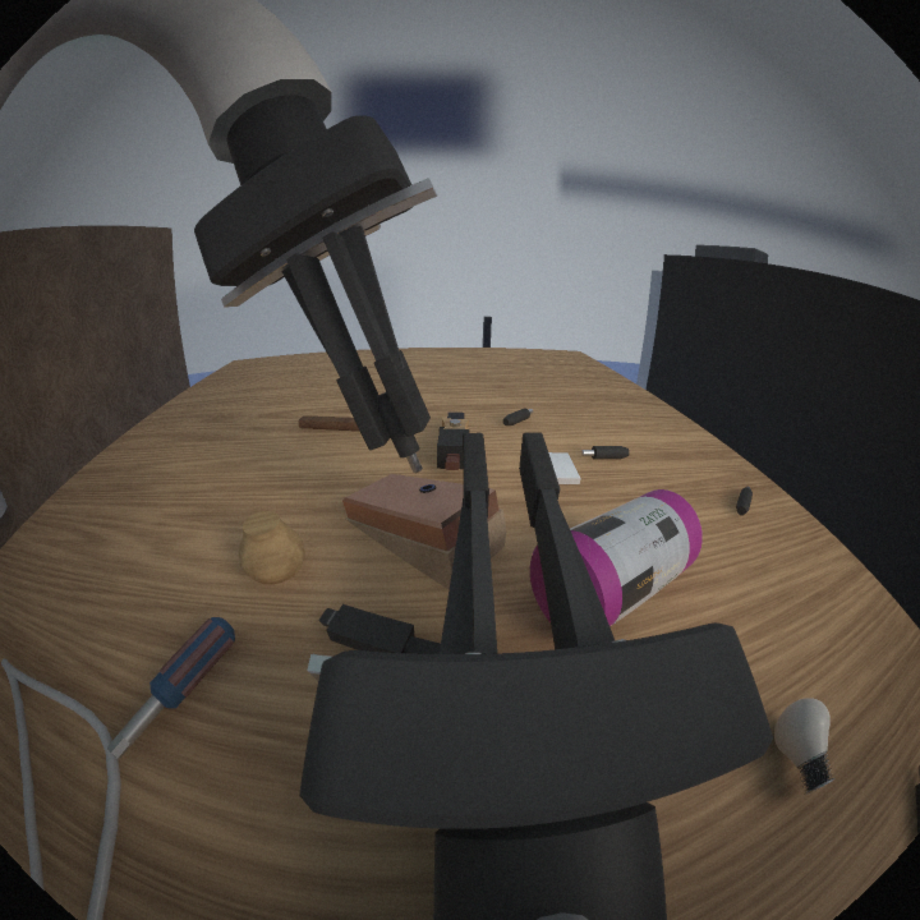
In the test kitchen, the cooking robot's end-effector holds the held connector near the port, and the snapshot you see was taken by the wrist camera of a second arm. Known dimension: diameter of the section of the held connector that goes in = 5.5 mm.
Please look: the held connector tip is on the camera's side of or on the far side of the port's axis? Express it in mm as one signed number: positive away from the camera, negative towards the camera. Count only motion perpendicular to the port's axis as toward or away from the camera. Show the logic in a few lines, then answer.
Tip at (418, 471), port at (427, 487)
Gap along the axis ≈ 13.2 mm
Pushed straight in, it lands at (424, 494)
Its miss has a component of 5.7 px towards the camera
Scale that way ≈ 0.68 px/mm
Offset = 5.7 / 0.68 = 8.4 mm
So: -8.4

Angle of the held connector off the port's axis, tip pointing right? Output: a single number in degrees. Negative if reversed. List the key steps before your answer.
Tip at (418, 471)
30 mm back along its center line: (394, 419)
If it were straight, that would be at (405, 415)
The difference has a component of 11.4 px left
At about 2.01 px/mm, that's 11.4 / 2.01 = 5.7 mm
Its rear end leans asin(5.7 / 30) = 11° that way, so its tip points right
So: 11
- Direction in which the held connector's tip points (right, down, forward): [0.37, 0.87, 0.32]
